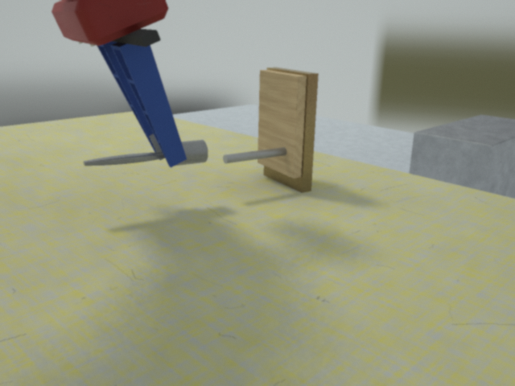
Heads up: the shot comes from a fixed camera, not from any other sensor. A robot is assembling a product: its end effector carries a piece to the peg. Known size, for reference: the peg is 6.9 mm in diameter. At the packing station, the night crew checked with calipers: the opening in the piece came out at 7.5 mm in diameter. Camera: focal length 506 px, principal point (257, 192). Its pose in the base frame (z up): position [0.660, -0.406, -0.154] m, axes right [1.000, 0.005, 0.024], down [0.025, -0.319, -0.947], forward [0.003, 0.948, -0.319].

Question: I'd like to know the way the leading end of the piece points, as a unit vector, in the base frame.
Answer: [0.86, 0.50, 0.00]
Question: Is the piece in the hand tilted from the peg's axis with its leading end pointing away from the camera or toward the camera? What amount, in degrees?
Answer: 2° toward
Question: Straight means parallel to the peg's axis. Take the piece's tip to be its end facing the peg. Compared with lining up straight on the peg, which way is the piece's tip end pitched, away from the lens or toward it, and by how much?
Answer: Toward the lens, 2°
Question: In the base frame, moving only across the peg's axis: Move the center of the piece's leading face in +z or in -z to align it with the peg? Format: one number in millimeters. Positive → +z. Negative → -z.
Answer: -8
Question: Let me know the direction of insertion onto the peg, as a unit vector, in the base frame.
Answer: [0.84, 0.54, 0.00]
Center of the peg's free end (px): (225, 159)
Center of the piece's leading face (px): (203, 151)
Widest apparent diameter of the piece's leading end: 23 px
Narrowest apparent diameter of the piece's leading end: 9 px
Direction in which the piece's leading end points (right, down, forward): [0.87, -0.14, 0.48]
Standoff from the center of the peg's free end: 18 mm
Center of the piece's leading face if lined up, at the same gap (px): (203, 162)
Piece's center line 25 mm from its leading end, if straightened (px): (172, 154)
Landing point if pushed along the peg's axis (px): (225, 148)
